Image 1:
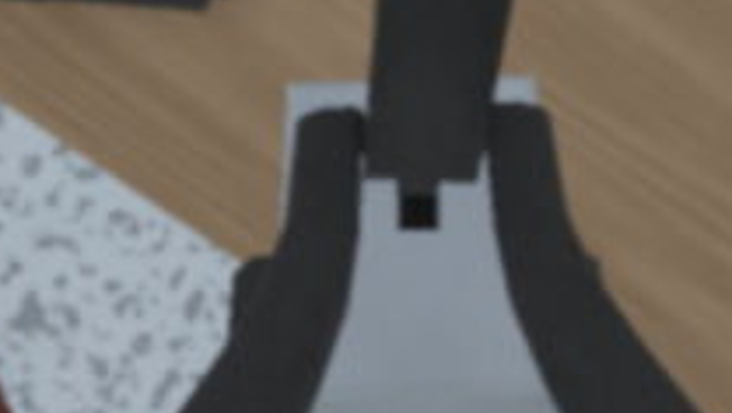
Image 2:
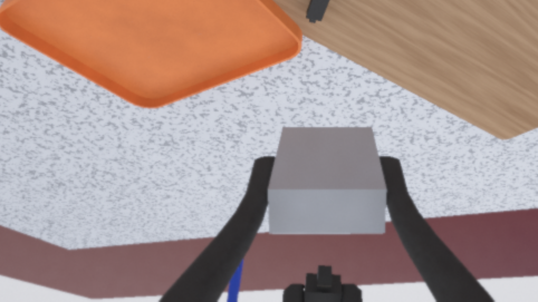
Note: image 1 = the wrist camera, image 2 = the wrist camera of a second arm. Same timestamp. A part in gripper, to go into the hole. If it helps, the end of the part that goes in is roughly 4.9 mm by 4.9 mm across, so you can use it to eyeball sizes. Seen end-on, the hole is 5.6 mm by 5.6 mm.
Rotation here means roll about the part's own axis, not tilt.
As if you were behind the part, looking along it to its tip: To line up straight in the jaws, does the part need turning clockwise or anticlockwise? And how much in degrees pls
1° anticlockwise
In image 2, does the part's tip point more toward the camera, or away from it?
toward
